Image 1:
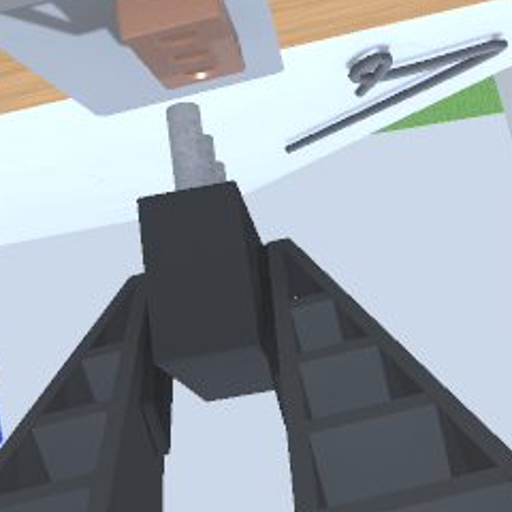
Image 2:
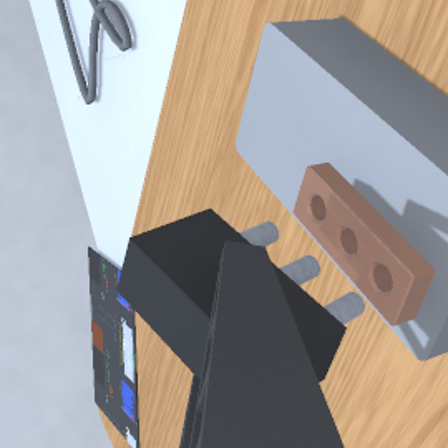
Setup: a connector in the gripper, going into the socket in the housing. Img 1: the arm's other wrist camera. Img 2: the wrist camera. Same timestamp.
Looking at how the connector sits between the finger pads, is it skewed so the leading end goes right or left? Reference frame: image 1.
right

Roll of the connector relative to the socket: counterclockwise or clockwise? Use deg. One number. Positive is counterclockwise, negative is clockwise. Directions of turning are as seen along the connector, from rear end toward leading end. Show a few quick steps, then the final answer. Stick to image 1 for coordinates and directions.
Across its leading end, its midline runs from (183, 142) to (211, 137)
Matched to the socket, that would run from (183, 142) to (211, 137)
So it's rolled about 0°
Final answer: 0

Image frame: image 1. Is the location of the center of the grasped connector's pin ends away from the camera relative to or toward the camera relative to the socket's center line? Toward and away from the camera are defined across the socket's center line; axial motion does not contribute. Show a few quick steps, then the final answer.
Image 1: leading end at (197, 139), socket at (191, 57)
Image 2: leading end at (311, 266), socket at (346, 241)
Let g be the gap along the axis, d the offset away from image 1's camera, and s the offset to the right in image 1
s ≈ -2.0 mm
In image 1 it looks 12.3 mm out along the axis: 0.97 g + 0.25 d = 12.3
In image 2 it looks 3.0 mm across the axis (down is positive): -0.81 d + 0.58 s = 3.0
Solving: g = 14.0 mm, d = -5.1 mm
Final answer: toward

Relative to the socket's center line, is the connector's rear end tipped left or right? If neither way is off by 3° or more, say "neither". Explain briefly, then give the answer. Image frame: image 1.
Leading end at (197, 139)
30 mm back along its center line: (223, 338)
If it were straight, that would be at (242, 338)
The difference has a component of 17.6 px left
At about 7.08 px/mm, that's 17.6 / 7.08 = 2.5 mm
Its rear end leans asin(2.5 / 30) = 5° that way, so its leading end points right
Final answer: left

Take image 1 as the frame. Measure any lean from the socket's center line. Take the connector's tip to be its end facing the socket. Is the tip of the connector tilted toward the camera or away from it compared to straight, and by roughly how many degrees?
Away from the camera, 13°

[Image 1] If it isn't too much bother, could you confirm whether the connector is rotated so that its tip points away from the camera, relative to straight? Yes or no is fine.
Yes
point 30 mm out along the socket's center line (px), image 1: (234, 242)
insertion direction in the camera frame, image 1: [-0.23, -0.95, 0.20]
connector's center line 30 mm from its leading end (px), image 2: (206, 318)
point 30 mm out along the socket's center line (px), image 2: (231, 270)
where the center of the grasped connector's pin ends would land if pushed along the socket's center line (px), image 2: (362, 252)
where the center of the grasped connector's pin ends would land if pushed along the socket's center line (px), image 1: (177, 52)

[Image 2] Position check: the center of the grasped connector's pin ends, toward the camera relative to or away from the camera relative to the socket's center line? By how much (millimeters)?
toward, 4.5 mm

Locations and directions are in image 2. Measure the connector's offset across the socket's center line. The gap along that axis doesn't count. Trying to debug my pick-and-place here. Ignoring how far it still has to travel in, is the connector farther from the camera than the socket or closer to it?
Closer
